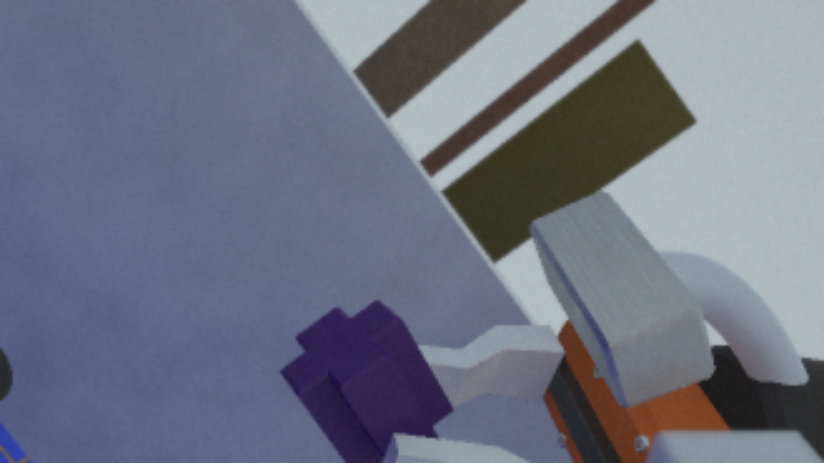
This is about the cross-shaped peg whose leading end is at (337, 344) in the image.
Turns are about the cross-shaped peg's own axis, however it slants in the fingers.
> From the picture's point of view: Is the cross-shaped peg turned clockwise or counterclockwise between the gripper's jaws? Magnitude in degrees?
Counterclockwise, 18°

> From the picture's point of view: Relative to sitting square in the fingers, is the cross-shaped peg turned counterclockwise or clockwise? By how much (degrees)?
Counterclockwise, 18°
